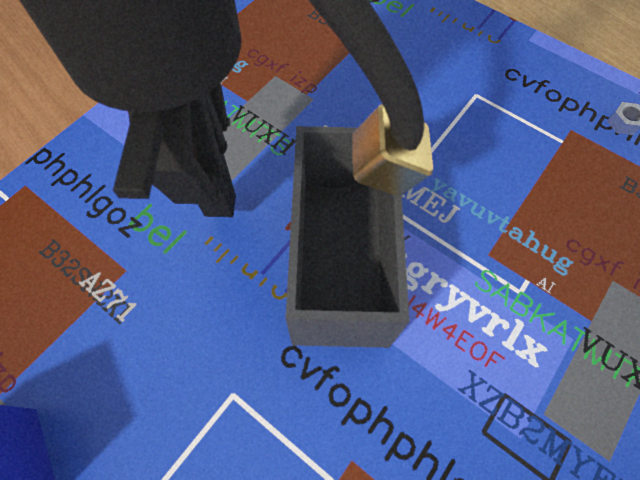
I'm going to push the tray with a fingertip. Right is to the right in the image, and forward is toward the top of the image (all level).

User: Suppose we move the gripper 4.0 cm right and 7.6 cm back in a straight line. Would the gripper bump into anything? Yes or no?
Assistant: Yes
